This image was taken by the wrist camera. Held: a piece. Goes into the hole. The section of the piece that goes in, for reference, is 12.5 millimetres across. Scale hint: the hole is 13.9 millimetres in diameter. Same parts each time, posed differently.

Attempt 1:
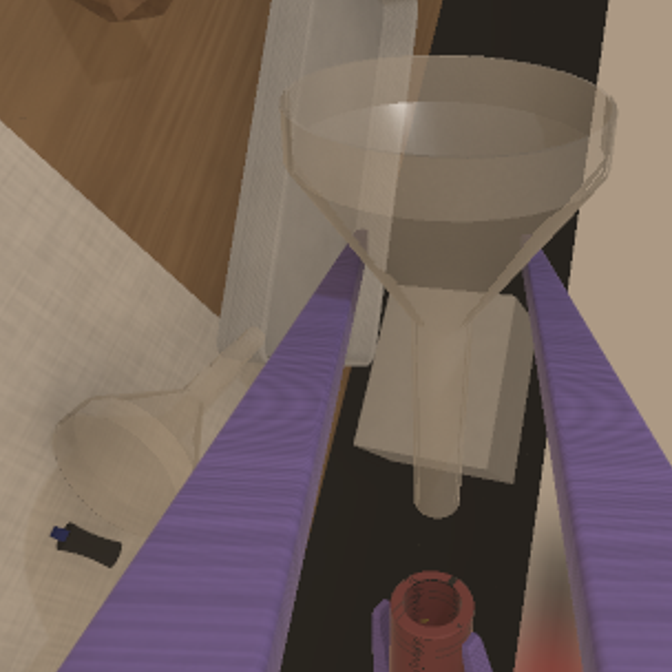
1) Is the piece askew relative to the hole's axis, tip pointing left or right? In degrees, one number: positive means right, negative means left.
0
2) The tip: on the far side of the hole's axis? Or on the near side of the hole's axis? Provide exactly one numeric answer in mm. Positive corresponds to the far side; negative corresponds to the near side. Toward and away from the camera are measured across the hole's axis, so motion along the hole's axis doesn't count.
-0.3
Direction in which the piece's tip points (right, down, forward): [-0.02, 0.92, 0.40]

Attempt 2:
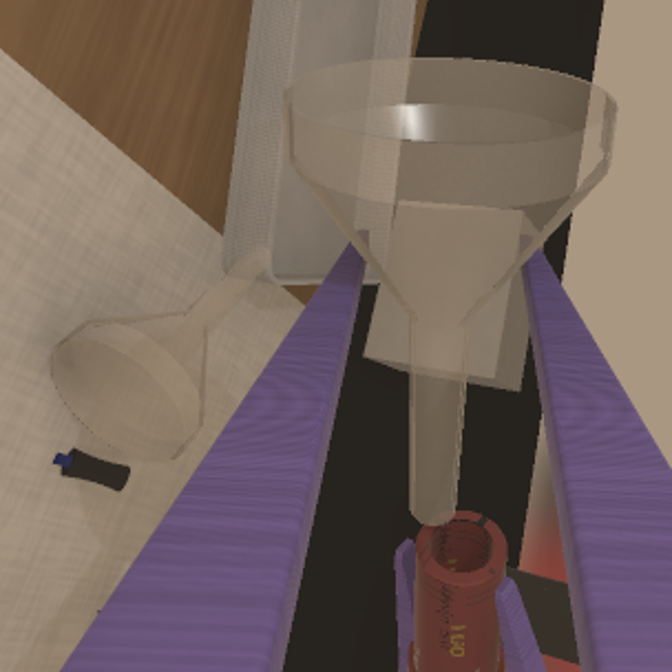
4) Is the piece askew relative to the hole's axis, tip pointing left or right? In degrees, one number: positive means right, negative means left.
-1
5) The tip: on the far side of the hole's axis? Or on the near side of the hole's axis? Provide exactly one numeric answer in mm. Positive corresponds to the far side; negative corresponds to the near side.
6.8
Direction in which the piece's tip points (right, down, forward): [-0.03, 0.93, 0.36]

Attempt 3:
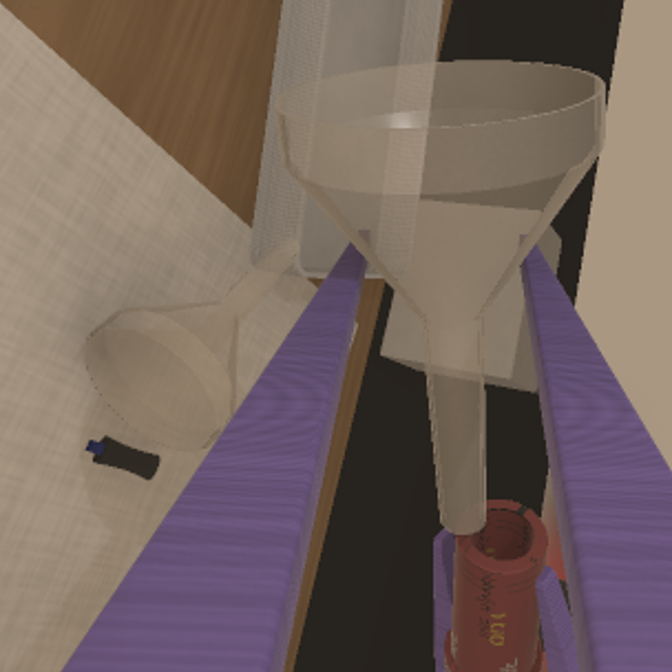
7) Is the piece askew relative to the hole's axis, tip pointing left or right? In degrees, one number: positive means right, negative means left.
5
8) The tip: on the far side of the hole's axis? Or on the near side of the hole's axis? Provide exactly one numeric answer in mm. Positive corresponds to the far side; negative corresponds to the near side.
2.1
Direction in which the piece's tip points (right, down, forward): [0.06, 0.95, 0.31]

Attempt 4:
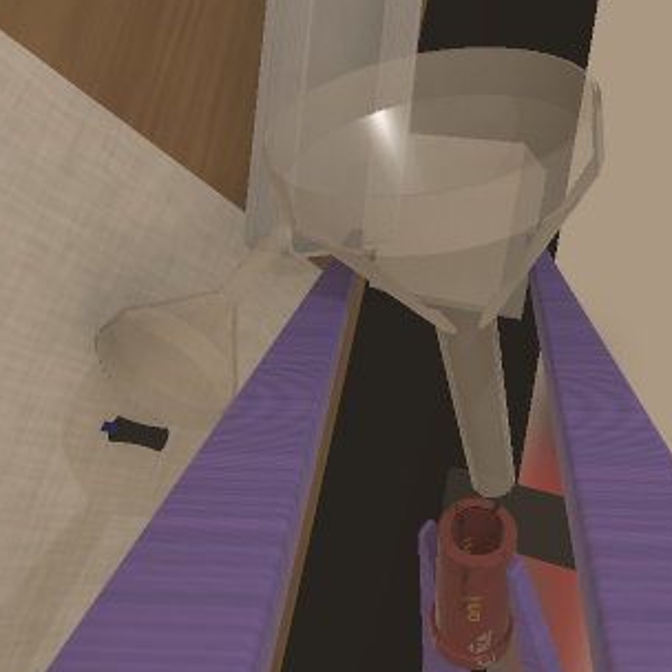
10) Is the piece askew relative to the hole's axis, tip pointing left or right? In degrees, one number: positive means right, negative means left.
10
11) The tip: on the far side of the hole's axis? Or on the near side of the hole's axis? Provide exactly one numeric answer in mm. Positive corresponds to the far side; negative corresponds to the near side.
-3.0
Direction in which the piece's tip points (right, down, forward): [0.15, 0.86, 0.48]

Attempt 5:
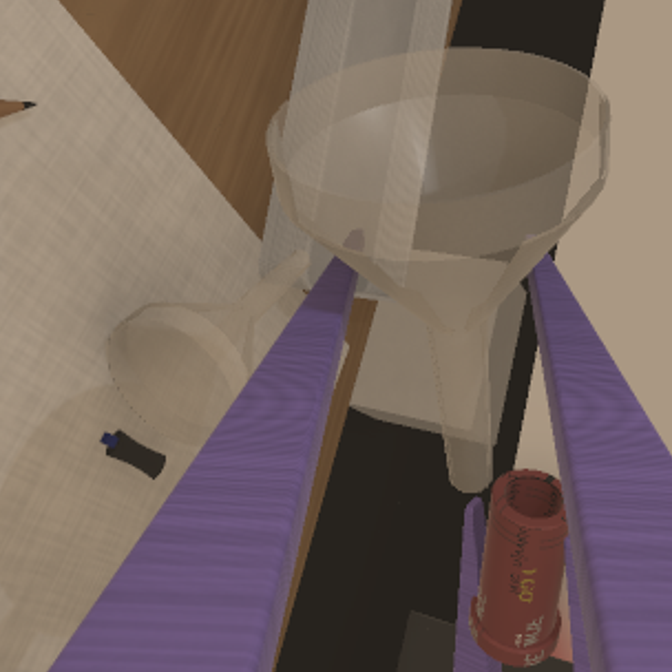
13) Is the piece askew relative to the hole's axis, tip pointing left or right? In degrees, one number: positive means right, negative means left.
7
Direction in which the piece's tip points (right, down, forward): [0.09, 0.85, 0.51]

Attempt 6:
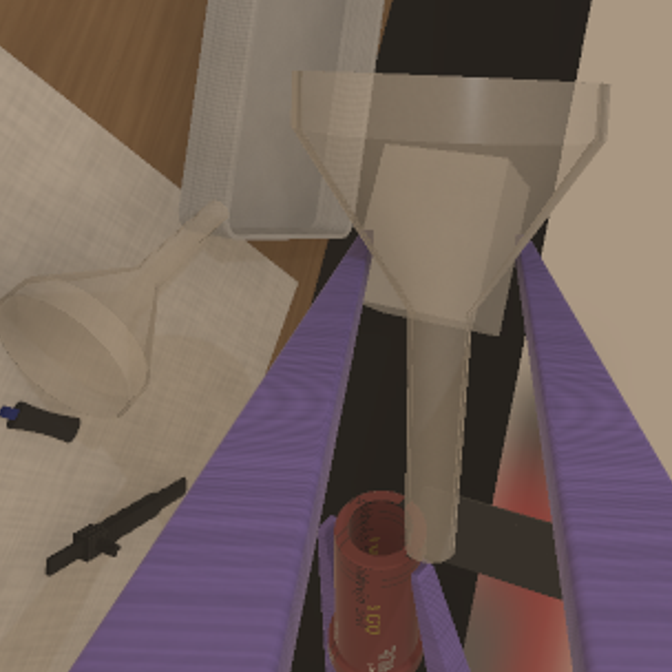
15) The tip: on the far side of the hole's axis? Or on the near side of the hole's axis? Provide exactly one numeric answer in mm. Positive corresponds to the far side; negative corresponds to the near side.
-7.8
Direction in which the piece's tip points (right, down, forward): [-0.04, 0.99, 0.13]

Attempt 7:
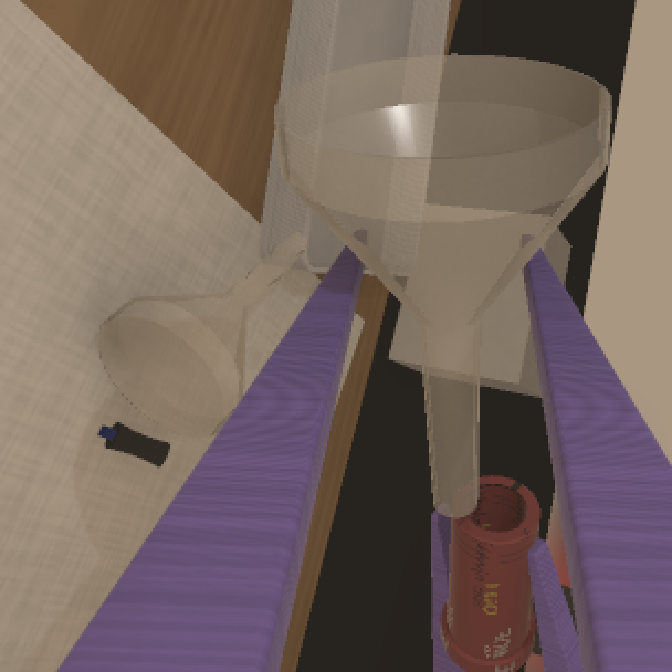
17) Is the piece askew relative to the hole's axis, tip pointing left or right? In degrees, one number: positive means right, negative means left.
3
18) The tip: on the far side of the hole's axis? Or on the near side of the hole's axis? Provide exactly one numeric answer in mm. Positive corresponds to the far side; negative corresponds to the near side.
0.6
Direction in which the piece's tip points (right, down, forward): [0.04, 0.92, 0.40]

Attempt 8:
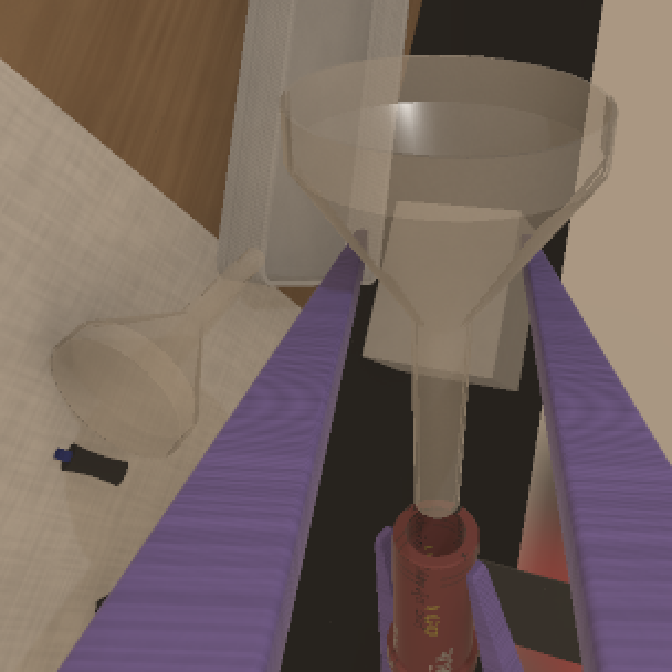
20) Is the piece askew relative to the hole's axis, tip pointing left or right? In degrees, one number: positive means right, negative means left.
0
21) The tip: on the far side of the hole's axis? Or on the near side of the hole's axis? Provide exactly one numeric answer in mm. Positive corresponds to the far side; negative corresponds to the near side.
0.0
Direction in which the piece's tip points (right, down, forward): [-0.02, 0.92, 0.40]
